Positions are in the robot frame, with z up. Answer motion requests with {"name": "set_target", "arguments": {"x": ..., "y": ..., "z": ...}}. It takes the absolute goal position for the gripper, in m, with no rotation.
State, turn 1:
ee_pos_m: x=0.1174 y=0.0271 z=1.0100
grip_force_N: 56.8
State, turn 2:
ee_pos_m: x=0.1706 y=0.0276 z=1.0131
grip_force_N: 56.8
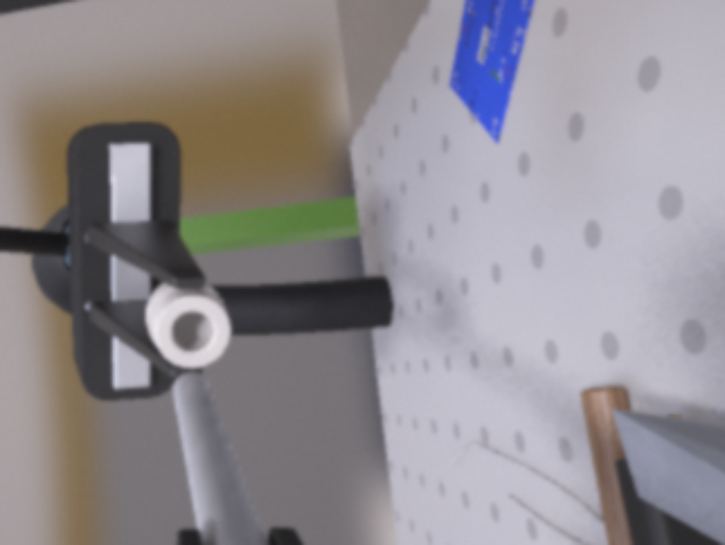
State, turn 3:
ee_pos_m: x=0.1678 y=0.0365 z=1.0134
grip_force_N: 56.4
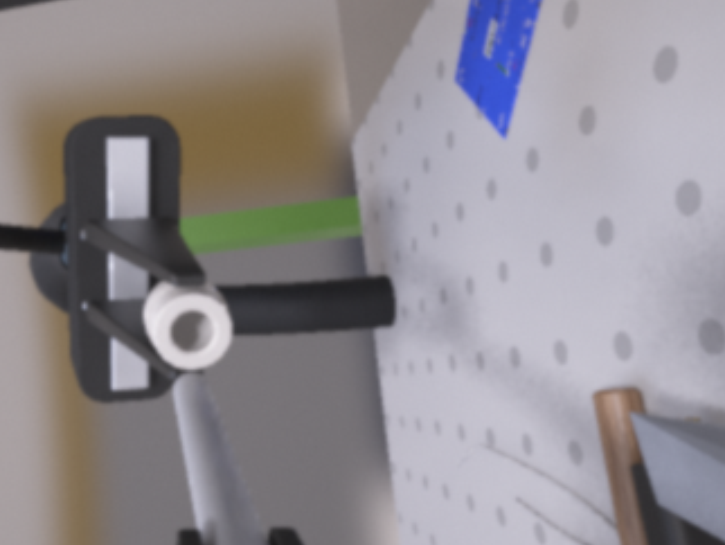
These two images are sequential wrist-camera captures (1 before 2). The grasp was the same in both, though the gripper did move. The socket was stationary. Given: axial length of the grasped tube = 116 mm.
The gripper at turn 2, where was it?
x=0.1706 y=0.0276 z=1.0131
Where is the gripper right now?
x=0.1678 y=0.0365 z=1.0134
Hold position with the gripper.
{"name": "set_target", "arguments": {"x": 0.1678, "y": 0.0365, "z": 1.0134}}
